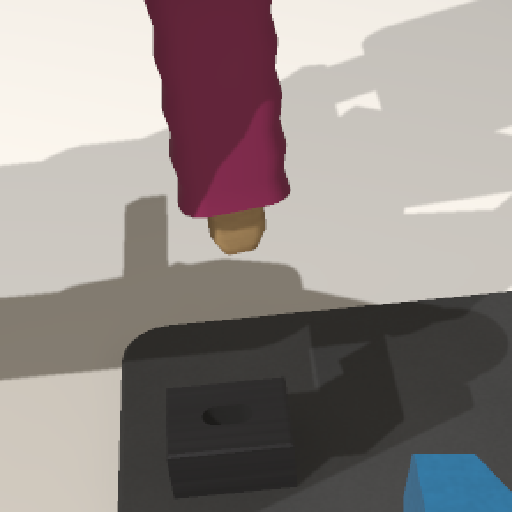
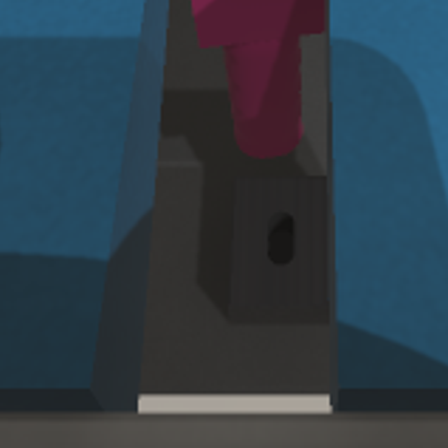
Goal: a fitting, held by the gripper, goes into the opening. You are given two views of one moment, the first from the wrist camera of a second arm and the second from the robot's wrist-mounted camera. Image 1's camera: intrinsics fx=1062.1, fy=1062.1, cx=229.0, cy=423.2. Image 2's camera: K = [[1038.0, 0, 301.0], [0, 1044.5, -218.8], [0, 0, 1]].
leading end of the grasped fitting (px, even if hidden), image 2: (267, 127)
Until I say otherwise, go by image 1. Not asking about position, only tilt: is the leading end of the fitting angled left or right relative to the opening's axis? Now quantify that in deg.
1° right
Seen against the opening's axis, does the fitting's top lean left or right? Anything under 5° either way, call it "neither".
neither
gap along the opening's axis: 29.3 mm
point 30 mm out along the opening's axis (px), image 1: (207, 253)
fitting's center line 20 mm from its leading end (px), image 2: (261, 58)
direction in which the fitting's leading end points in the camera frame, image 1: [0.11, 0.71, 0.70]
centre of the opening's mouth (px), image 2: (281, 238)
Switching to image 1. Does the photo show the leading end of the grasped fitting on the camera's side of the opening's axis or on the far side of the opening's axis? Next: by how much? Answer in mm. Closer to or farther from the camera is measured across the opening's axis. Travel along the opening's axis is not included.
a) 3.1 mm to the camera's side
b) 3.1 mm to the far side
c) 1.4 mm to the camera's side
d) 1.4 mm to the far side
d
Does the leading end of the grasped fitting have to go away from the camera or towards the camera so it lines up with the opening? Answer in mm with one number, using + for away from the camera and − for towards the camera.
-1.4
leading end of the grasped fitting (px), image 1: (240, 247)
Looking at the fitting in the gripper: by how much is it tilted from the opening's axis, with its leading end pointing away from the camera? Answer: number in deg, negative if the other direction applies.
0
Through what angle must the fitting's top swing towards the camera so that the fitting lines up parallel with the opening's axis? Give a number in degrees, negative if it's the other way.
0
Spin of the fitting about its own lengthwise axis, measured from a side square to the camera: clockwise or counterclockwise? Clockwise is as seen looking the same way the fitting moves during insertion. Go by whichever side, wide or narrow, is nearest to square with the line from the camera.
counterclockwise
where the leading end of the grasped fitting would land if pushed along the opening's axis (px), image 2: (272, 208)
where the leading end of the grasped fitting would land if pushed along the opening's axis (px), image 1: (255, 405)
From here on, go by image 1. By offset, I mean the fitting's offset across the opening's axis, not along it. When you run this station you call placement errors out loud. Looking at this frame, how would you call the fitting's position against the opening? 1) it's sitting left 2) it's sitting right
2
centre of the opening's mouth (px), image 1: (227, 414)
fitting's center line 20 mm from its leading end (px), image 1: (222, 110)
